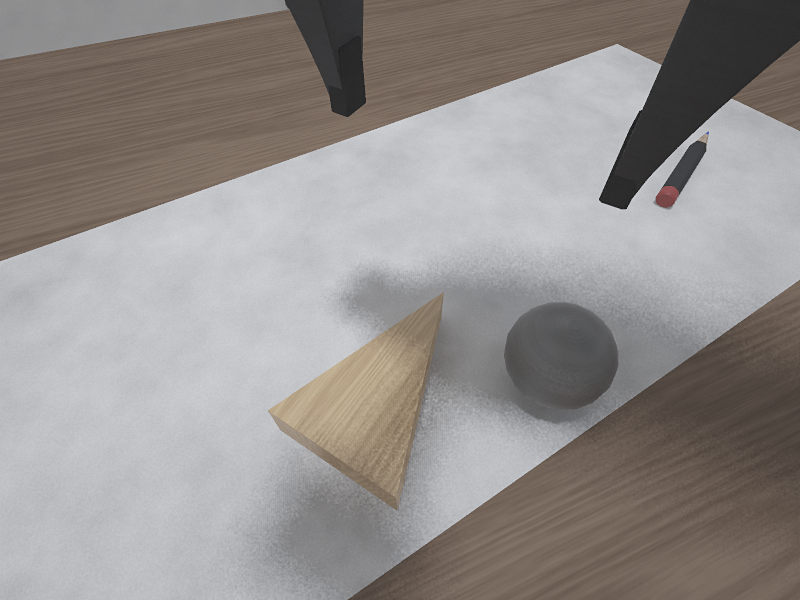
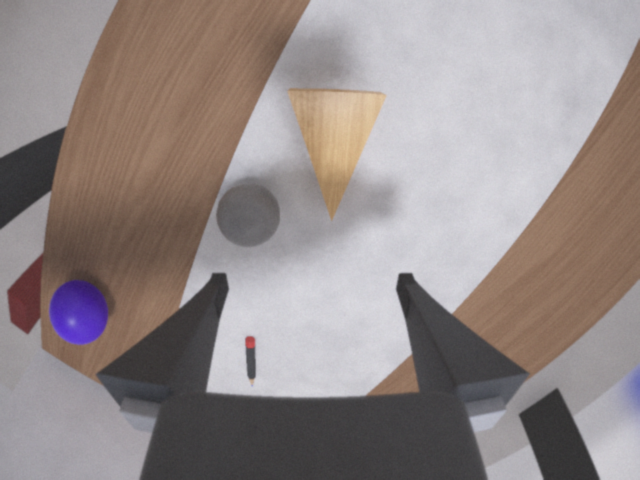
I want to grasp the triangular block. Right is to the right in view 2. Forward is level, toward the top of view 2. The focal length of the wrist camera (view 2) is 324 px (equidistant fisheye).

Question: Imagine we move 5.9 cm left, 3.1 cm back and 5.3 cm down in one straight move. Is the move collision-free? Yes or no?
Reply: Yes
